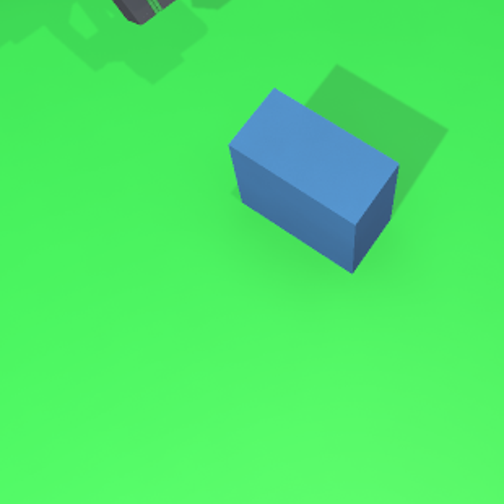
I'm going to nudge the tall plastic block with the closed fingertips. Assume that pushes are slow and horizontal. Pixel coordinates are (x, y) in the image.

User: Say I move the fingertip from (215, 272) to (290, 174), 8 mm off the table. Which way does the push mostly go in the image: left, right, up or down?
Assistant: up

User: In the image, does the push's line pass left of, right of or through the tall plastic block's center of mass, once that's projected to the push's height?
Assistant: Left of it

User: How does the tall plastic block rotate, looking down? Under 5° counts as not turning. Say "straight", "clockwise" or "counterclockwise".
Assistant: clockwise
